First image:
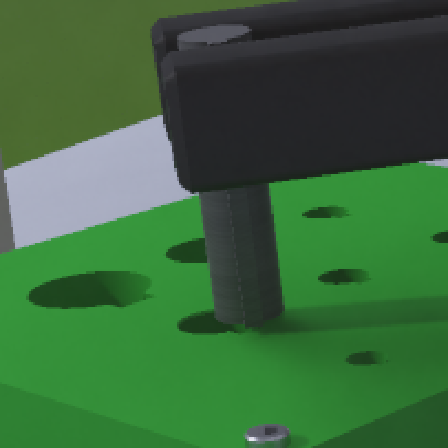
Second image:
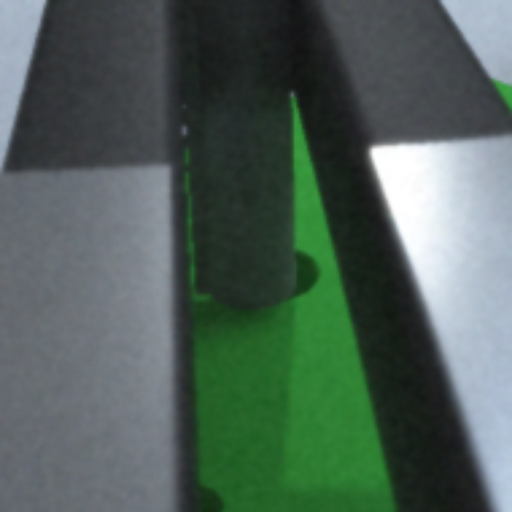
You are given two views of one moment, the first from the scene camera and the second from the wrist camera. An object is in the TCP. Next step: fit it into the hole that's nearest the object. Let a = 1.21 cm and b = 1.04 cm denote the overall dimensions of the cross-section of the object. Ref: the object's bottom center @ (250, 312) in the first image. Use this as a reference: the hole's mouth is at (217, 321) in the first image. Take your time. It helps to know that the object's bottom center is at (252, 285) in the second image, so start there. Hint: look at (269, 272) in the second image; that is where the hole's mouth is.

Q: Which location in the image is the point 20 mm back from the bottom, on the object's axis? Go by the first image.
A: (233, 182)
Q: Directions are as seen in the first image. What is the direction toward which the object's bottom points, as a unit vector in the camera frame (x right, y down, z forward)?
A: [0.10, 0.91, 0.39]
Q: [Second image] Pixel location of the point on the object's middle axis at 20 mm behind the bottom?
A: (247, 138)
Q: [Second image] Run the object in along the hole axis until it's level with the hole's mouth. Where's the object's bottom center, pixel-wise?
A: (252, 295)
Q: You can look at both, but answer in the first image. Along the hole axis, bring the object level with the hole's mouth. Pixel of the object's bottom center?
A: (251, 322)
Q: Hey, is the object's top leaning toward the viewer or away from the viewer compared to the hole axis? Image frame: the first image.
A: toward
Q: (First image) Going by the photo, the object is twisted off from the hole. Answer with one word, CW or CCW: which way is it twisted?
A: CW
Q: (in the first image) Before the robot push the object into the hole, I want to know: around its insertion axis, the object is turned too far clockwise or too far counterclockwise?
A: Too far clockwise
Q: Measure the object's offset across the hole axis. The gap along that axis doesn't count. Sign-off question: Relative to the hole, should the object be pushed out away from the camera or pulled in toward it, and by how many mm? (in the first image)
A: Out away from the camera, 2.3 mm
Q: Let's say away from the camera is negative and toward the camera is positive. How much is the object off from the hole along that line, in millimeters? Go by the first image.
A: +2.3 mm
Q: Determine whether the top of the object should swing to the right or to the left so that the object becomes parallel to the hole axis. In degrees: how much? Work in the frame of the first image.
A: 1° right
